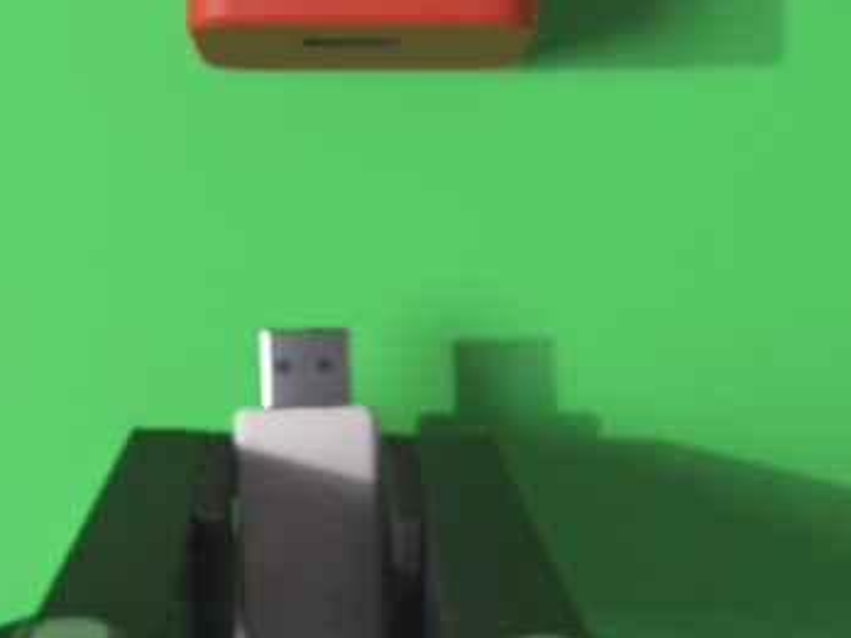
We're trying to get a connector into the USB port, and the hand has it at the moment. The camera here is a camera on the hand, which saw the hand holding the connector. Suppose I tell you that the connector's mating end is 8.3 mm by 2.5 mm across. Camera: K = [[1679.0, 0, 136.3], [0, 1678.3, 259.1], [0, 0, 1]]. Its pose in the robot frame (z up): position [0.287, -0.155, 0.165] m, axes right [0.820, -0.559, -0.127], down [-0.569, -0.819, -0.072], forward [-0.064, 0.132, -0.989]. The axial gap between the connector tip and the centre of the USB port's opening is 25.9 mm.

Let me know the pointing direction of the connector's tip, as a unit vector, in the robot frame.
[0.54, 0.84, 0.00]
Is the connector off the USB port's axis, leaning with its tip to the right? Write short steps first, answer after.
Tip at x=303, y=328
20 mm back along its center line: x=310, y=557
If it were straight, that would be at x=299, y=556
The difference has a component of 11.5 px to the right
At about 11.48 px/mm, that's 11.5 / 11.48 = 1.0 mm
Its tail end leans asin(1.0 / 20) = 3° that way, so its tip points to the left
=> no
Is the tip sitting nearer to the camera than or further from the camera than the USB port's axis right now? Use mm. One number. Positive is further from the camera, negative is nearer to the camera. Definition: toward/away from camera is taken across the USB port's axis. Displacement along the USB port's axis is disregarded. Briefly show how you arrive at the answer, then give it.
Tip at x=303, y=328, USB port at x=350, y=42
Gap along the axis ≈ 25.9 mm
Pushed straight in, it lands at x=307, y=39
Its miss has a component of 2.9 px nearer to the camera
Scale that way ≈ 2.24 px/mm
Offset = 2.9 / 2.24 = 1.3 mm
=> -1.3
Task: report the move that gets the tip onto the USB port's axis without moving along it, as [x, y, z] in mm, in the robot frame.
[3.1, -2.2, -1.4]
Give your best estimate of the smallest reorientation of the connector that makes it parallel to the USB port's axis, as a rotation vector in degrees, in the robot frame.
[0, 0, -3]
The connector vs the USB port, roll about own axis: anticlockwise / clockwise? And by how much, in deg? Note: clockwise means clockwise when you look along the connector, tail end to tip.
clockwise, 1°
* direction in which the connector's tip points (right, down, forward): [-0.03, -1.00, 0.08]
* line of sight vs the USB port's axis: 79°
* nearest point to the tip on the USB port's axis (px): x=346, y=330
